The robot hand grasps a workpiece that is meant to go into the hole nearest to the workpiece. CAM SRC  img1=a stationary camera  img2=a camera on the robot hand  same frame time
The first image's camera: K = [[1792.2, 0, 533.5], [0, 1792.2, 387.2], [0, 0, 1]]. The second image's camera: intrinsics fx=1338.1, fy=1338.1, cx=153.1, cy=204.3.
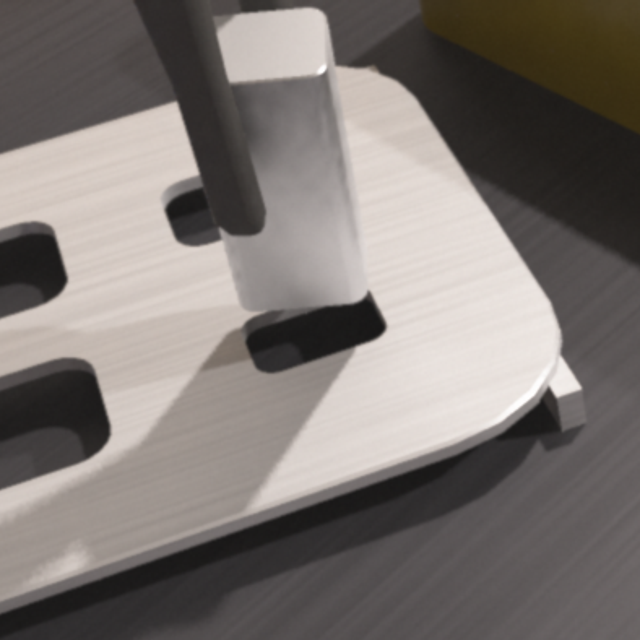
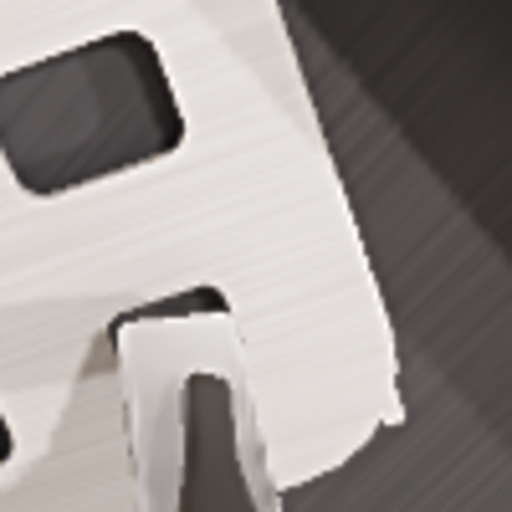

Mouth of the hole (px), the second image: [175, 338]
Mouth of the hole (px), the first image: [313, 328]
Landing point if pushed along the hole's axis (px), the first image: [315, 318]
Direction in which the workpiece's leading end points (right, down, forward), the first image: [0.05, 0.63, 0.78]
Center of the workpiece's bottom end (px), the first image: [303, 274]
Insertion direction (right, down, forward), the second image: [-0.01, -0.38, 0.93]
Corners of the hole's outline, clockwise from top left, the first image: [236, 321], [364, 279], [393, 334], [259, 379]
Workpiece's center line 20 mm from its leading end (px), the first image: [276, 149]
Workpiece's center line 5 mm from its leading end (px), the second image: [182, 376]
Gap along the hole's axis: 6.7 mm
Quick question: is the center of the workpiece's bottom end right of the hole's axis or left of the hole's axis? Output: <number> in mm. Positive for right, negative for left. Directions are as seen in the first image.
0.5
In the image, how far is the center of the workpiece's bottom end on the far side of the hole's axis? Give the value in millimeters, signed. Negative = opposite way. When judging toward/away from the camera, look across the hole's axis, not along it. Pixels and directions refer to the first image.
1.7
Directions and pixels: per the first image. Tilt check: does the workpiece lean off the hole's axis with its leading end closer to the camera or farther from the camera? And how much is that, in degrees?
12 degrees farther
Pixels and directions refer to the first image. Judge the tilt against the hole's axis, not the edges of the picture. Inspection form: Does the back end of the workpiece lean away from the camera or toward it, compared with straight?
The back end leans 12° toward the camera.
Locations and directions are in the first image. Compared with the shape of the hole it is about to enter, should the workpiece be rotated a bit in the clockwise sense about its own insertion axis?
No
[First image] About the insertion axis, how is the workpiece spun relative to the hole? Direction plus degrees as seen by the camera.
CW 17°
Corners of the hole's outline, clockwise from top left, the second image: [100, 319], [218, 278], [249, 357], [134, 396]
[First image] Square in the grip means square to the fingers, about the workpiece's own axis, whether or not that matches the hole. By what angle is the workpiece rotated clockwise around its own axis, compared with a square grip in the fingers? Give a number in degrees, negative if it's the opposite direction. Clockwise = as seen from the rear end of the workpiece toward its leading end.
-16
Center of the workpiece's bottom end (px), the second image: [177, 350]
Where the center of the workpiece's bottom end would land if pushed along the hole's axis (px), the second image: [176, 326]
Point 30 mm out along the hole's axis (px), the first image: [255, 112]
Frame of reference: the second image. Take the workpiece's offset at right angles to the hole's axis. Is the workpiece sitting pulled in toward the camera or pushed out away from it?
Pulled in toward the camera, 1.8 mm.
